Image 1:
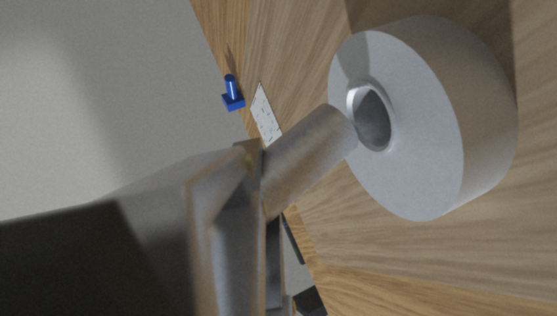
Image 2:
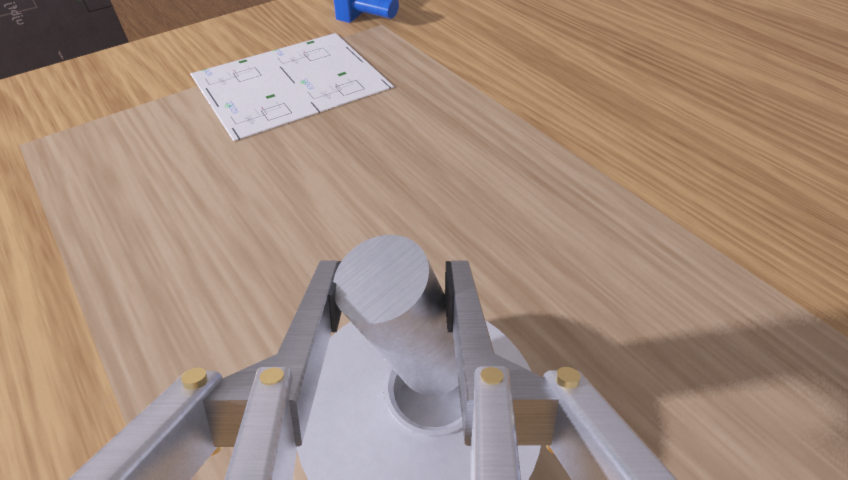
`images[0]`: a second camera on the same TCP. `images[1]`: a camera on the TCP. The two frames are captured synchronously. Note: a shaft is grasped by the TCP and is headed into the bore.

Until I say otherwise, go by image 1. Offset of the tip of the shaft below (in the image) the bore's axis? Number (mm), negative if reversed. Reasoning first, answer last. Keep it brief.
Leading end at [337, 126], bore at [367, 118]
Gap along the axis ≈ 14.5 mm
Pushed straight in, it lands at [362, 116]
Its miss has a component of 3.3 px up in the image
Scale that way ≈ 2.07 px/mm
Offset = 3.3 / 2.07 = 1.6 mm
Answer: -1.6
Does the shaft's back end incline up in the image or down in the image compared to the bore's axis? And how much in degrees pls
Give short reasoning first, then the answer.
Leading end at [337, 126]
30 mm back along its center line: [290, 165]
If it were straight, that would be at [281, 148]
The difference has a component of 19.3 px down in the image
At about 2.21 px/mm, that's 19.3 / 2.21 = 8.7 mm
Its back end leans asin(8.7 / 30) = 17° that way, so its leading end points up in the image
Answer: 17 deg down
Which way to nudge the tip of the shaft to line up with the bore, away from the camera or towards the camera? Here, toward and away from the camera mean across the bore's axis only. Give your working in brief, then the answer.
Image 1: leading end at [337, 126], bore at [367, 118]
Image 2: leading end at [434, 358], bore at [433, 385]
Let g be the gap along the axis, d the offset away from image 1's camera, and s the offset downward in image 1
s ≈ -1.6 mm
In image 1 it looks 13.9 mm out along the axis: 0.85 g + 0.53 d = 13.9
In image 2 it looks 9.3 mm out along the axis: 0.43 g + 0.78 d - 0.45 s = 9.3
Solving: g = 14.5 mm, d = 3.0 mm
Answer: Towards
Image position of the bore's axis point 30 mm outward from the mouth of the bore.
[312, 140]
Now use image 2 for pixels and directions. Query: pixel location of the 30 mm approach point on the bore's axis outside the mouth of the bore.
[435, 344]
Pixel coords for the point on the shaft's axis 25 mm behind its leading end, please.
[415, 330]
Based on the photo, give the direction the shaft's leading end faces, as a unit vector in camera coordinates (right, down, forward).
[0.25, 0.54, 0.80]
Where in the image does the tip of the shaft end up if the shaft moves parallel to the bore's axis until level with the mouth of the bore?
[433, 377]
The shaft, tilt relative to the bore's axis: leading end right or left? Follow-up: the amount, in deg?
15 deg right
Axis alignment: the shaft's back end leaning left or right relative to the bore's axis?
Left
